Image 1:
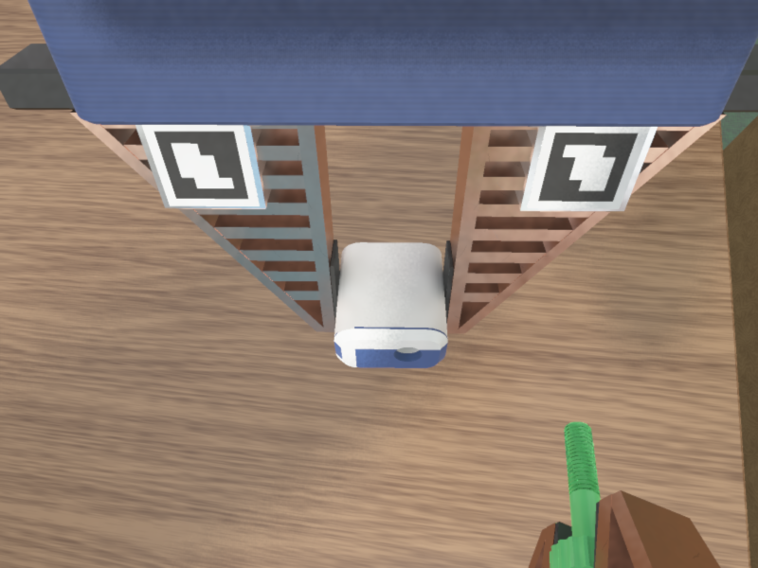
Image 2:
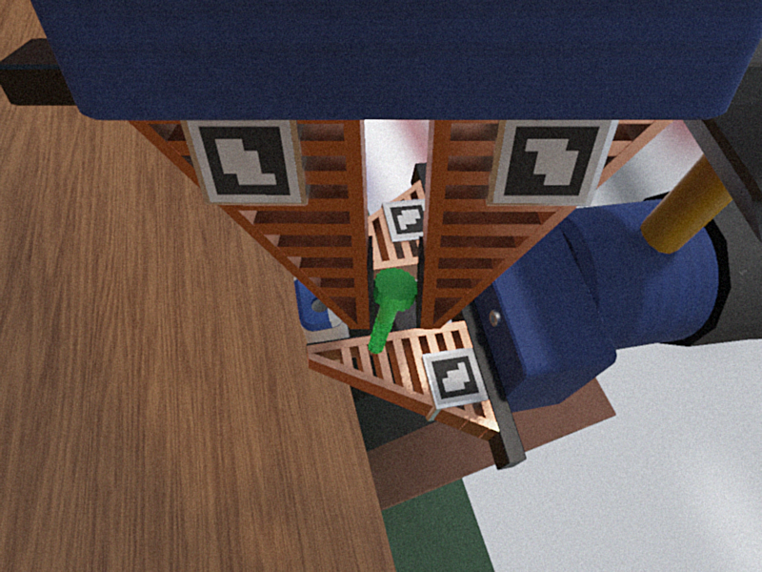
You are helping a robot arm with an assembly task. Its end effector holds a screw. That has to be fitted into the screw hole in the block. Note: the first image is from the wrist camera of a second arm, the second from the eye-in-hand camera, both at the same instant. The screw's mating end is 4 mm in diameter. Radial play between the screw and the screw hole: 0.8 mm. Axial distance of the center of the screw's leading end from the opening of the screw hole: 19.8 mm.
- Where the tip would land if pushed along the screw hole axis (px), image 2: (377, 374)
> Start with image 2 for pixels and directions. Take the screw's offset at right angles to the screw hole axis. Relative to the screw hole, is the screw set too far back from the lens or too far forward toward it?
Too far forward toward the lens, 25 mm.
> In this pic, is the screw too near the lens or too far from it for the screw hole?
Too near
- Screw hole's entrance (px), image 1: (407, 354)
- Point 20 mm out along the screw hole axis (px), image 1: (409, 456)
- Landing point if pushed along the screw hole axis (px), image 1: (552, 320)
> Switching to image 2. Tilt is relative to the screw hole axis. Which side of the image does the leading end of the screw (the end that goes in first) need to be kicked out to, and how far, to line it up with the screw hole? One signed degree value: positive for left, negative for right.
-15°
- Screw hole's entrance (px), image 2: (320, 304)
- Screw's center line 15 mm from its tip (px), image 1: (587, 523)
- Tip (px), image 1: (577, 429)
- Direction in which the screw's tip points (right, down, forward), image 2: [-0.20, 0.67, 0.71]
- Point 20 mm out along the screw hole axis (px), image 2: (310, 270)
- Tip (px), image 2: (375, 347)
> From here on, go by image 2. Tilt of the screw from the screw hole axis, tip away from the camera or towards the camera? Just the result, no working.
Towards
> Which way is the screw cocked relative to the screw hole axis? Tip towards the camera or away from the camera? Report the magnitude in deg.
12 degrees towards
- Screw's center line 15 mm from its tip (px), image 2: (388, 308)
